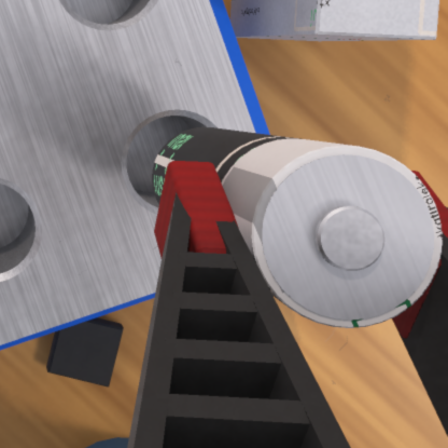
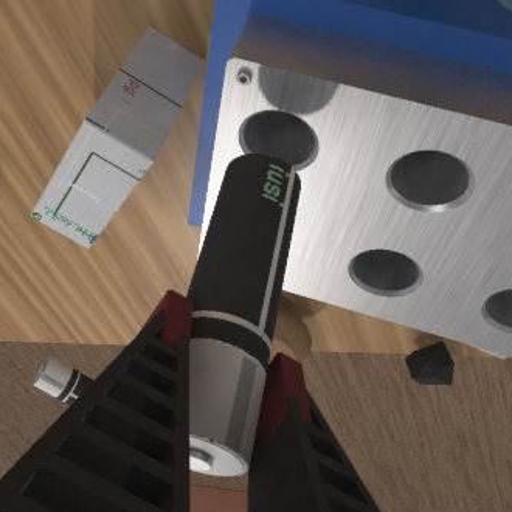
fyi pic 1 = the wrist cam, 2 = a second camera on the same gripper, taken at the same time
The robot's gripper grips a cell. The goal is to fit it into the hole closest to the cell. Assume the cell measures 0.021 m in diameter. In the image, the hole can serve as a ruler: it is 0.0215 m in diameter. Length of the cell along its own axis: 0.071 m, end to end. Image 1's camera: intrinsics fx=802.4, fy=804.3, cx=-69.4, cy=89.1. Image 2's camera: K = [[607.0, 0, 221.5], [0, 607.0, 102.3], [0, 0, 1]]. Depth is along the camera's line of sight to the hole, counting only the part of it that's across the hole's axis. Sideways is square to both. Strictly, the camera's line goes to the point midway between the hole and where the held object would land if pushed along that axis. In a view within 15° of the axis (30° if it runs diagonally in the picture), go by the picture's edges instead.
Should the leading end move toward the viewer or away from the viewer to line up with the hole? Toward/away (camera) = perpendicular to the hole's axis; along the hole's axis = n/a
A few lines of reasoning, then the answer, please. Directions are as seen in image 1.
Image 1: leading end at (204, 179), hole at (176, 164)
Image 2: leading end at (263, 179), hole at (277, 142)
Let g be the gap along the axis, d the offset away from image 1's camera, and s the offset downward in image 1
s ≈ -0.2 mm
In image 1 it looks 6.2 mm out along the axis: 0.28 g + 0.96 d = 6.2
In image 2 it looks 10.7 mm out along the axis: 0.67 g - 0.56 d - 0.5 s = 10.7
Solving: g = 17.1 mm, d = 1.5 mm
Final answer: Toward
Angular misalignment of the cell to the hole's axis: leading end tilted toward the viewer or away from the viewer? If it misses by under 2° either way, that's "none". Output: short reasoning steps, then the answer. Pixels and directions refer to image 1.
Leading end at (204, 179)
50 mm back along its center line: (288, 213)
If it were straight, that would be at (308, 238)
The difference has a component of 29.2 px toward the viewer
At about 7.23 px/mm, that's 29.2 / 7.23 = 4.0 mm
Its tail end leans asin(4.0 / 50) = 5° that way, so its leading end points away from the viewer
Final answer: Away
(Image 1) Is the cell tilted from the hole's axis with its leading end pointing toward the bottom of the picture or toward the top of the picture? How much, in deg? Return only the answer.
Down, 2°
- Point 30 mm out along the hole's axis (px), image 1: (217, 187)
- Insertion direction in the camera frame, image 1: [0.05, -0.05, 1.00]
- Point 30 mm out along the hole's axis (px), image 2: (256, 217)
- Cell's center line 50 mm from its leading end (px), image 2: (219, 354)
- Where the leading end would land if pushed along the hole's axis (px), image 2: (274, 139)
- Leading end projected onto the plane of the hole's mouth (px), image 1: (182, 166)
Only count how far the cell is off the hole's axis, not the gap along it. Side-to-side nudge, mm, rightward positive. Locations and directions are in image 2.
1.2 mm
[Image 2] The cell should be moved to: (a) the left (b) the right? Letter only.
b
